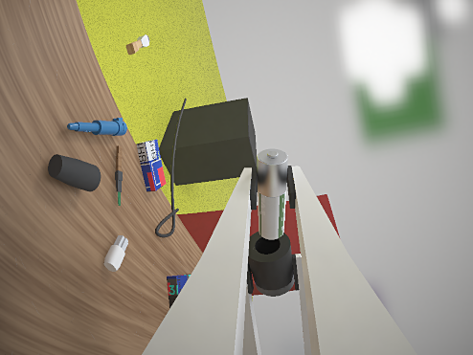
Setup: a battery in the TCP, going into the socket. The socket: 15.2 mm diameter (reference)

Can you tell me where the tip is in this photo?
[271, 230]
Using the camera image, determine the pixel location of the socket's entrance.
[267, 244]
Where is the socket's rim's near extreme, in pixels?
[269, 254]
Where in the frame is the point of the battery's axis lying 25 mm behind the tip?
[271, 197]
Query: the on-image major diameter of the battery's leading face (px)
25 px
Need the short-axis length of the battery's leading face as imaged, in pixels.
18 px
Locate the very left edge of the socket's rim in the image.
[254, 246]
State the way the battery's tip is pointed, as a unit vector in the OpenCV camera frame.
[0.00, 0.90, 0.44]
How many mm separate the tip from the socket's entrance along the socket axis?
11 mm
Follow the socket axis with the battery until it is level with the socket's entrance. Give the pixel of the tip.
[273, 243]
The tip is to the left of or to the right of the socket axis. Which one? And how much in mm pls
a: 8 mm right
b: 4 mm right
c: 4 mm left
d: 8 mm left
b
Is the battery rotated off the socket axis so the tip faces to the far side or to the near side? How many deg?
Far side, 3°
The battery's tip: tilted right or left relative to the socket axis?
Left
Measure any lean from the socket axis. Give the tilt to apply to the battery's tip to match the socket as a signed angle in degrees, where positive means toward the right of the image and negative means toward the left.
+7°
